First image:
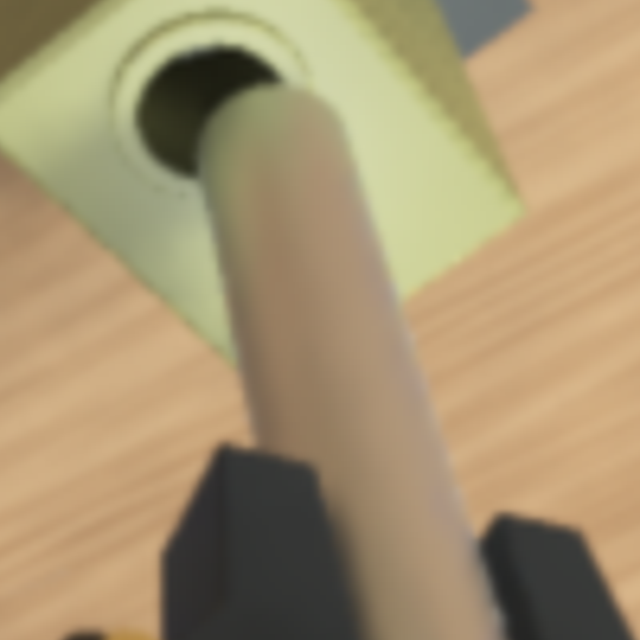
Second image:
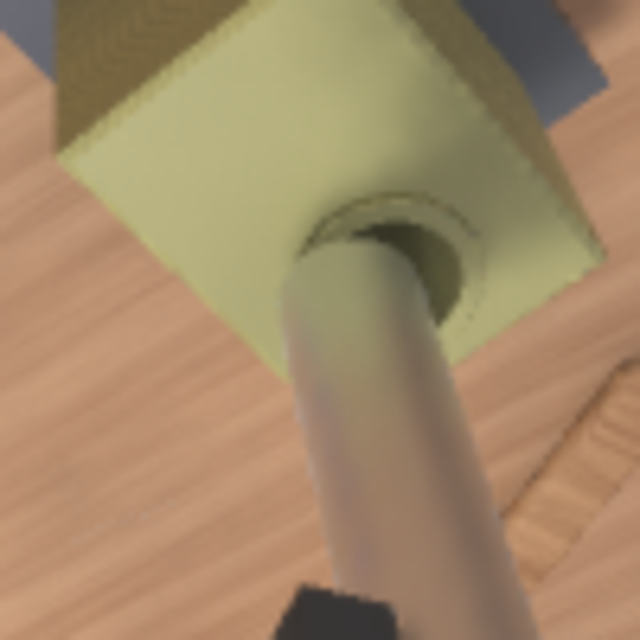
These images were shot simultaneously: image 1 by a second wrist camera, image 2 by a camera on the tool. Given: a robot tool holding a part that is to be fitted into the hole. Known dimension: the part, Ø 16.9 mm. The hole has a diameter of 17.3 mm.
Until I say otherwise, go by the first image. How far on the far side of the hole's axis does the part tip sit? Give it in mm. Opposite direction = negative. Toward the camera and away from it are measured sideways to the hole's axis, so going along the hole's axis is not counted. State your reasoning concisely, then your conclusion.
The first image: tip at [272, 147], hole at [213, 114]
The second image: tip at [348, 296], hole at [391, 285]
Let g be the gap along the axis, d the offset away from the first image's camera, and s the offset to the right in the first image
s ≈ 5.4 mm
In the first image it looks 4.9 mm out along the axis: 0.51 g + 0.86 d - 0.02 s = 4.9
In the second image it looks -0.1 mm out along the axis: 0.54 g - 0.84 d - 0.05 s = -0.1
Solving: g = 4.9 mm, d = 2.9 mm
Final answer: 2.9

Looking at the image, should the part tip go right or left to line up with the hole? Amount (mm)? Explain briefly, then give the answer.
Tip at [272, 147], hole at [213, 114]
Gap along the axis ≈ 4.8 mm
Pushed straight in, it lands at [265, 124]
Its miss has a component of 48.3 px right
Scale that way ≈ 9.04 px/mm
Offset = 48.3 / 9.04 = 5.3 mm
Final answer: left, 5.3 mm

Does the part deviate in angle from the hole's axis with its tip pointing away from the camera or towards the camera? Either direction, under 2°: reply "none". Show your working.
If it were straight, the part would be seen about 32° from end-on
It's seen about 32° from end-on
Its tail end leans 32 - 32 = 0°
Final answer: none

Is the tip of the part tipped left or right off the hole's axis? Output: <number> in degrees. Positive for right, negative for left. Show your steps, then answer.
Tip at [272, 147]
50 mm back along its center line: [346, 439]
If it were straight, that would be at [350, 437]
The difference has a component of 4.3 px left
At about 11.07 px/mm, that's 4.3 / 11.07 = 0.4 mm
Its tail end leans asin(0.4 / 50) = 0° that way
Final answer: 0
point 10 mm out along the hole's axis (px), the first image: [224, 162]
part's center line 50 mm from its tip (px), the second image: [424, 572]
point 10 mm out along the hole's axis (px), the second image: [405, 329]
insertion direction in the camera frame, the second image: [-0.16, -0.67, 0.73]
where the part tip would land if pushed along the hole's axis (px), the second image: [342, 275]
